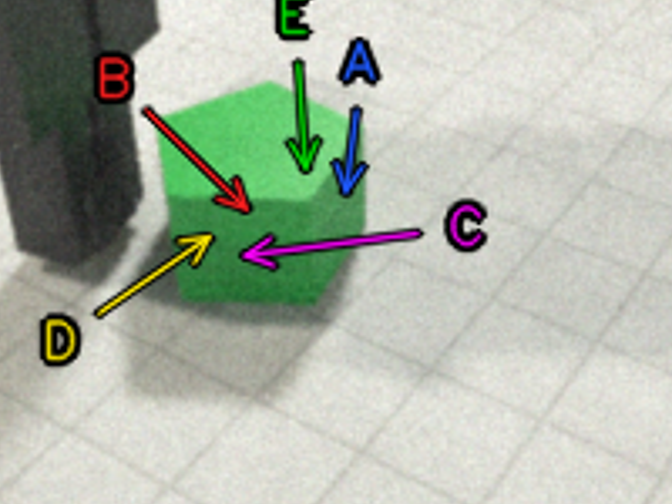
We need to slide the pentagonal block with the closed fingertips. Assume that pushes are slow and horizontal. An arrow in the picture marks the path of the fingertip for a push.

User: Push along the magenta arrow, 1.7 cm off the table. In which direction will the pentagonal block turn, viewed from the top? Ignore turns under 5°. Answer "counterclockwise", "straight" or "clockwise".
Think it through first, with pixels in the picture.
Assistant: The push goes from (418, 233) to (245, 255).
In the picture, it goes mostly left.
The center of mass is at (257, 193).
The push's line passes below the center of mass.
Pushing left, below the center of mass, turns it clockwise.
Answer: clockwise
